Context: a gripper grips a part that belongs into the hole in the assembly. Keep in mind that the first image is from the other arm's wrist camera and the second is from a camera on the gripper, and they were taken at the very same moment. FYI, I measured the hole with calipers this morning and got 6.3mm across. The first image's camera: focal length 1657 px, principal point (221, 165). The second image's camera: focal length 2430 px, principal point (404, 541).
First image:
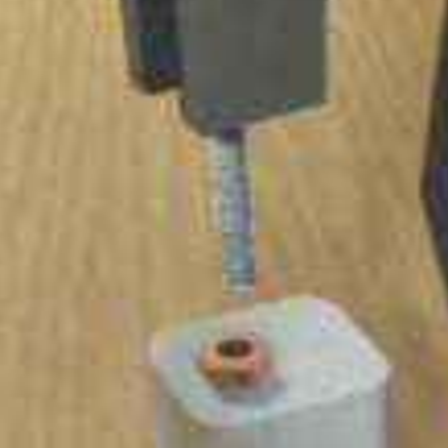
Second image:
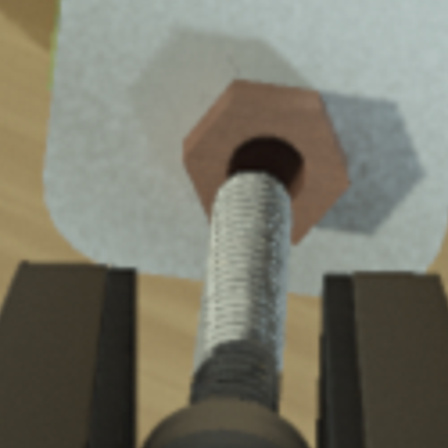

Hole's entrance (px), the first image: (234, 349)
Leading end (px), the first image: (239, 283)
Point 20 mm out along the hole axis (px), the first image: (228, 243)
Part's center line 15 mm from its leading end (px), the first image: (232, 200)
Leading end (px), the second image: (253, 208)
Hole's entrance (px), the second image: (266, 172)
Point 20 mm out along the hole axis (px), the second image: (267, 285)
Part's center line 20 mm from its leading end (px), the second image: (241, 332)
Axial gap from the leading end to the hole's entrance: 11.3 mm
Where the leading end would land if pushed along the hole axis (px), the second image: (253, 147)
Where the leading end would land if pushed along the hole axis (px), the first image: (242, 342)

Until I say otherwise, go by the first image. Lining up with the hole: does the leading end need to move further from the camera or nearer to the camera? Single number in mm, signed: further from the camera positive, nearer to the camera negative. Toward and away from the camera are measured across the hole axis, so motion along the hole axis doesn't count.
-1.9

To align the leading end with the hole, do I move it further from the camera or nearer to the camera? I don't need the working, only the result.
Nearer

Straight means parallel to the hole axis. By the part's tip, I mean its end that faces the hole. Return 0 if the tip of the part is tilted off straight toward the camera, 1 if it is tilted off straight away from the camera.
0

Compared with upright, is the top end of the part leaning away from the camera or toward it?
away

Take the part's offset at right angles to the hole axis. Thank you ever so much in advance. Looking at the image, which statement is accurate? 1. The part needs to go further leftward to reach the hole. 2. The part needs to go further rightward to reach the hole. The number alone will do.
1

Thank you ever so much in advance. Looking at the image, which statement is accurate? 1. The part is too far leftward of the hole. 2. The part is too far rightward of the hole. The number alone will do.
2

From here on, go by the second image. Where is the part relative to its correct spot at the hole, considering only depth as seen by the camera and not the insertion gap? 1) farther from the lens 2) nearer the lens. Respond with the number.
2

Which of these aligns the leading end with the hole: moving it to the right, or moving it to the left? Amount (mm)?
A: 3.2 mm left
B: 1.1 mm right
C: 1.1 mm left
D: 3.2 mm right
B

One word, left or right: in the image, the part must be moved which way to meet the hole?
right

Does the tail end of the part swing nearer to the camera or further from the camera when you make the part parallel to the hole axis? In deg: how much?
0 degrees

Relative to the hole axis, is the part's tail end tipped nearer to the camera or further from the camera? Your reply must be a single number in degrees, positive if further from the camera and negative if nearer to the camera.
0
